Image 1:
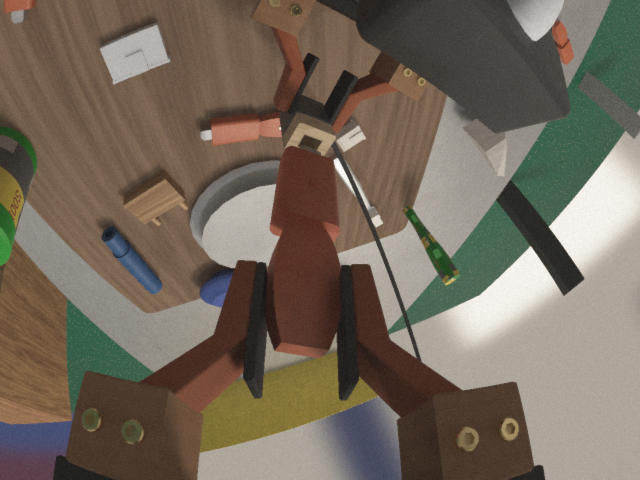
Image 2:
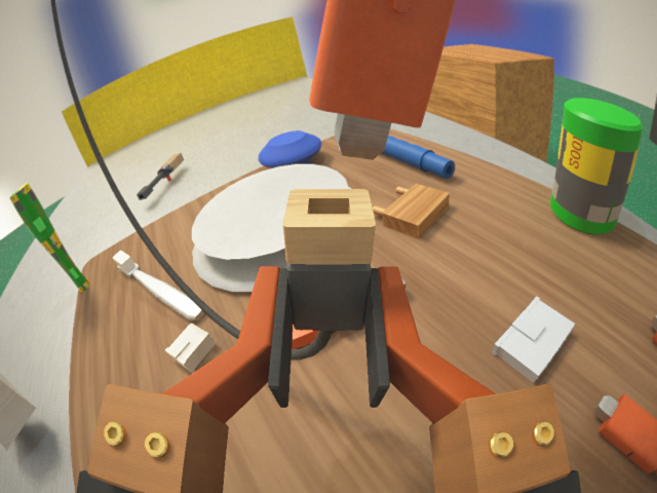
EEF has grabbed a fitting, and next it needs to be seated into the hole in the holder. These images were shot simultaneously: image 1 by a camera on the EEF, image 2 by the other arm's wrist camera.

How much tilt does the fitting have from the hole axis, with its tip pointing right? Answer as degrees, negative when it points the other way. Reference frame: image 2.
-10
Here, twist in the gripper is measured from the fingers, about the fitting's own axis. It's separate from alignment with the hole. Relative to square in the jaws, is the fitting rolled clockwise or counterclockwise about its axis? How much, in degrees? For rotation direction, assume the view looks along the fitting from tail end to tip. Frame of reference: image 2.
19° clockwise
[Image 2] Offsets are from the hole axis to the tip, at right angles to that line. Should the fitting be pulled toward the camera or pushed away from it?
pushed
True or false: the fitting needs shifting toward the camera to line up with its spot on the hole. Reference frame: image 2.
False
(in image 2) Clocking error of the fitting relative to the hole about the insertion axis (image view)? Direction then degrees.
CCW 7 deg
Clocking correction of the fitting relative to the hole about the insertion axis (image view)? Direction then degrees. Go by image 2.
CW 7 deg
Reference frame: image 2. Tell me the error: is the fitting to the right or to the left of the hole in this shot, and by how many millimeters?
To the right, 4.4 millimeters
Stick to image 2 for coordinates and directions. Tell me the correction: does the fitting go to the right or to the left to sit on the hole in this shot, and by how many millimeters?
To the left, 4.4 millimeters
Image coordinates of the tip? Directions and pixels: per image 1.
(307, 152)
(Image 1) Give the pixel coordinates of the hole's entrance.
(309, 143)
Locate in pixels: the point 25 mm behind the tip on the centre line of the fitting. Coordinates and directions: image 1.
(305, 198)
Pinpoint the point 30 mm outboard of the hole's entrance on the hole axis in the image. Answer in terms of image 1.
(323, 198)
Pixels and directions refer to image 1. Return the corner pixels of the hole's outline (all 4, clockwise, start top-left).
(304, 134), (322, 141), (314, 152), (297, 146)
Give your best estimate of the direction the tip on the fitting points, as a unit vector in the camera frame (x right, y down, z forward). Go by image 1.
[-0.01, -0.73, 0.68]
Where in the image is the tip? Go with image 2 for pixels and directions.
(355, 153)
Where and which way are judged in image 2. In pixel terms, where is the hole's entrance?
(329, 205)
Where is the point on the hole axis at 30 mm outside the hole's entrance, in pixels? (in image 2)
(329, 36)
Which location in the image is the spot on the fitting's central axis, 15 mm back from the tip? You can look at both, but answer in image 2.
(376, 62)
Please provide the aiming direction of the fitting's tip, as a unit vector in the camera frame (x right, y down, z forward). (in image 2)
[-0.18, 0.79, 0.59]
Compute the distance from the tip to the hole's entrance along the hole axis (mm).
11.4
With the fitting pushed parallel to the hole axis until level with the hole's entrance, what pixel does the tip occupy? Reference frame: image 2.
(352, 213)
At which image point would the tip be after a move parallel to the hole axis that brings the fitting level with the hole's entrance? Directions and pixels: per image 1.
(303, 134)
